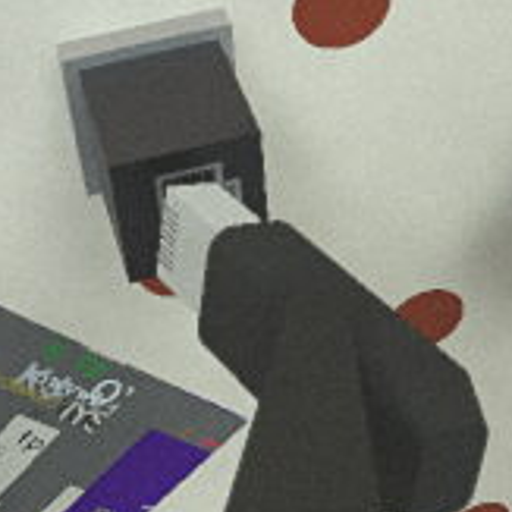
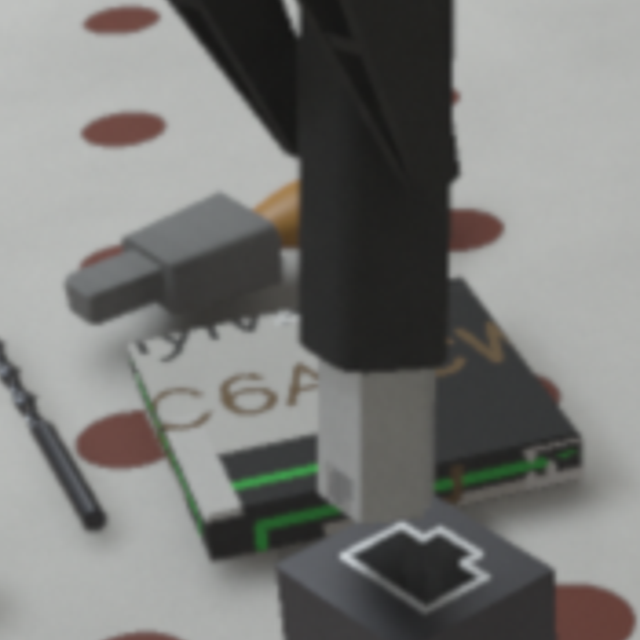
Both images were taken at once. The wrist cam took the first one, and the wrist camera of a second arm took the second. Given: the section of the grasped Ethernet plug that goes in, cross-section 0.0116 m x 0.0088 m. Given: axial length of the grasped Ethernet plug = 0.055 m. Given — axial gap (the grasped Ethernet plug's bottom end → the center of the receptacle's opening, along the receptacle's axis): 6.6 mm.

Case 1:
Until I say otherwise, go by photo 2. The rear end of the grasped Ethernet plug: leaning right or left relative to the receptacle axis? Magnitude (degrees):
5° right
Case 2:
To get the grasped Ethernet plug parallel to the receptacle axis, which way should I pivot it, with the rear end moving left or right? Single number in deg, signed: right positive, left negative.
-5
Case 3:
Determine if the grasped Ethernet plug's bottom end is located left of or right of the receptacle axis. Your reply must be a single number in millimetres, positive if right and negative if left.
-3.8
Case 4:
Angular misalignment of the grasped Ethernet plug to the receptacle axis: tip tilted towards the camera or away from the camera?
Towards
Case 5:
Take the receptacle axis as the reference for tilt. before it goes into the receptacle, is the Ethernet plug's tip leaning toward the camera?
yes
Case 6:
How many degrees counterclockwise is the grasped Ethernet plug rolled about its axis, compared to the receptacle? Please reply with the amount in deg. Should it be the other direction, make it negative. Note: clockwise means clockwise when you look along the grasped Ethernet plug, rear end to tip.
-18
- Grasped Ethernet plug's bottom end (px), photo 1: (185, 228)
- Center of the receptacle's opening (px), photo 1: (193, 209)
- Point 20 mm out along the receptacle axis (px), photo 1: (233, 317)
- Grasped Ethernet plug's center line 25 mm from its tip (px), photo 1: (288, 323)
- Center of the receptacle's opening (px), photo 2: (413, 566)
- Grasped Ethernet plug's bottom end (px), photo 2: (370, 506)
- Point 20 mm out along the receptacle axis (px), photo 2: (401, 392)
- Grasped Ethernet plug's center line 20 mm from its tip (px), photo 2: (372, 304)
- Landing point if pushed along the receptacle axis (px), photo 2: (374, 562)
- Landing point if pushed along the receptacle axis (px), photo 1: (173, 194)
